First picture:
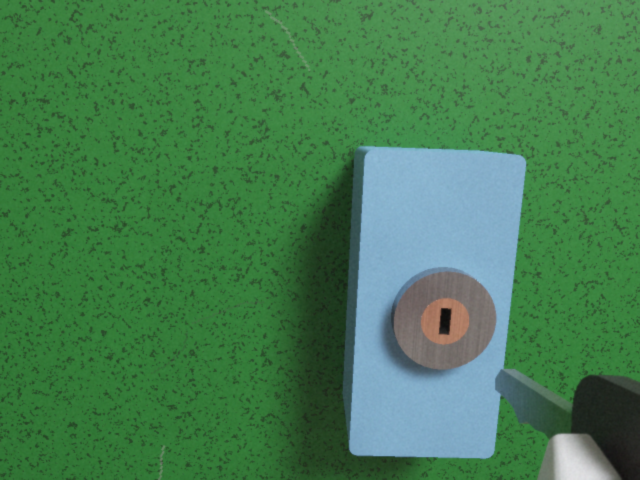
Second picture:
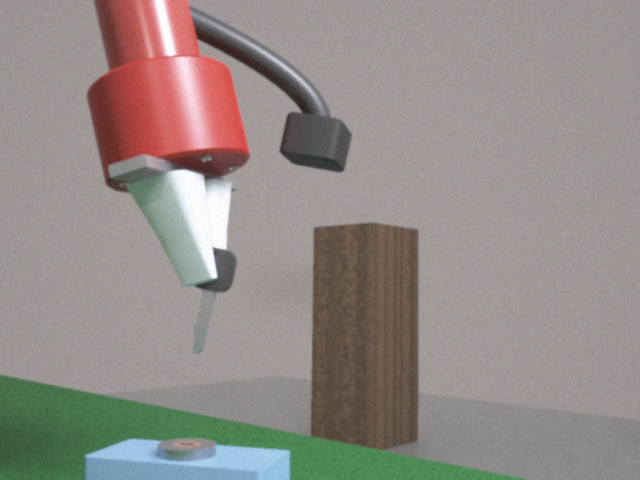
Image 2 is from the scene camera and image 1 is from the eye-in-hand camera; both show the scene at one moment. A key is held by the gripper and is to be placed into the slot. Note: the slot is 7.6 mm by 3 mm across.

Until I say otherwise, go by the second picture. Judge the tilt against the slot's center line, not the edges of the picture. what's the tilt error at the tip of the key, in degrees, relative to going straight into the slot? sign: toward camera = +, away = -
-4.9°
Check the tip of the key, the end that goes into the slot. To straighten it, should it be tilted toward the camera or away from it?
Toward the camera
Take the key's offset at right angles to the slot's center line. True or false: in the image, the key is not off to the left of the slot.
True
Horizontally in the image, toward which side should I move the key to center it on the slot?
The left.
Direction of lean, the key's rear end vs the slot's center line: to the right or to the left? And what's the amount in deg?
10.6° right
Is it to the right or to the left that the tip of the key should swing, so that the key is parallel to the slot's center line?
Right
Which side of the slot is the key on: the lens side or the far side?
the lens side
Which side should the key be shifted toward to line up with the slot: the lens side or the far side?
the far side
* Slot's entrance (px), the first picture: [445, 321]
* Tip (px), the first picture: [501, 384]
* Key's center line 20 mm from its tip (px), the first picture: [547, 416]
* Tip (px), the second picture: [195, 353]
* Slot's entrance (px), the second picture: [186, 444]
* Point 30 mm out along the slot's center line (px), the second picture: [188, 381]
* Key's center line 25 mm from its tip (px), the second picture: [206, 303]
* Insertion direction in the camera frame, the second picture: [-0.01, 1.00, -0.09]
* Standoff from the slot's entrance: 43.7 mm
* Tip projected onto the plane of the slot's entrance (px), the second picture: [192, 444]
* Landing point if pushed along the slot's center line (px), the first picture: [446, 311]
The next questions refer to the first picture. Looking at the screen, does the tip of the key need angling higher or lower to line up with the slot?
Higher
